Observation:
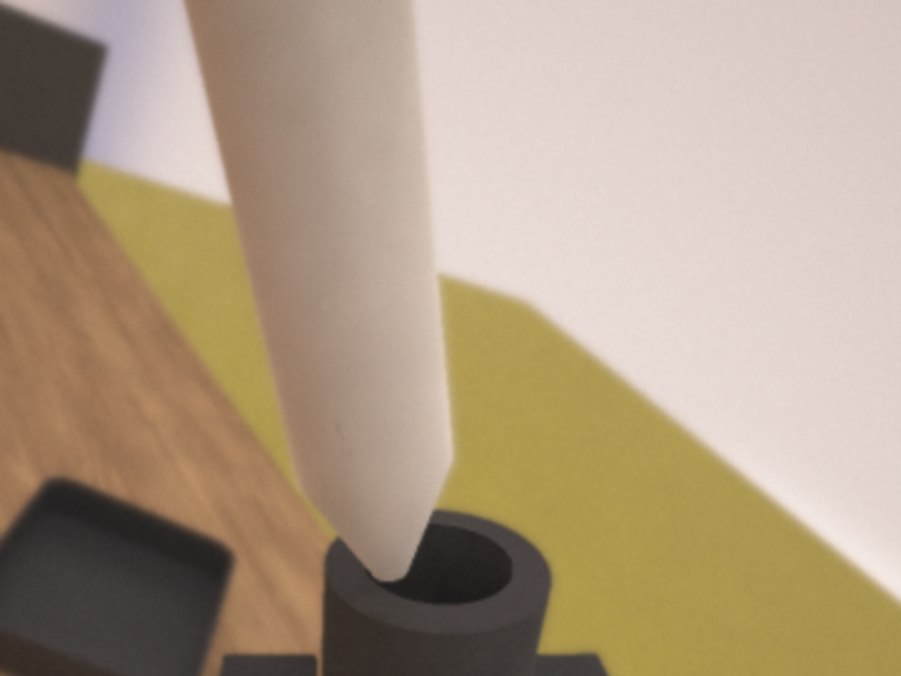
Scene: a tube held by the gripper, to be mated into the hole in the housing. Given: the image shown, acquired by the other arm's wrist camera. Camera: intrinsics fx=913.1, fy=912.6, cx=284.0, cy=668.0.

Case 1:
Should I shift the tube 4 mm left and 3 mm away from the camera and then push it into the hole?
No. That move goes the wrong way. Tilt the tube's back end 10 degrees right and 9 degrees away from the camera, pivoting on its tip. Shift the tube 4 mm right and 3 mm away from the camera. Then slide it straight in.
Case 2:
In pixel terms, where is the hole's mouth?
[437, 562]
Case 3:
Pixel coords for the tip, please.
[390, 569]
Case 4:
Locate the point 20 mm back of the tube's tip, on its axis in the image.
[354, 346]
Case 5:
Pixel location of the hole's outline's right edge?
[513, 568]
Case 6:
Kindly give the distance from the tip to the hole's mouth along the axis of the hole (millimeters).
0
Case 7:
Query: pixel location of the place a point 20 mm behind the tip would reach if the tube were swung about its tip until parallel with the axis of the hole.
[410, 324]
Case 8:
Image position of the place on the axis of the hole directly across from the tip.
[437, 556]
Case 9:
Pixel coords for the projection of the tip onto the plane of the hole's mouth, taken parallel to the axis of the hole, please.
[389, 574]
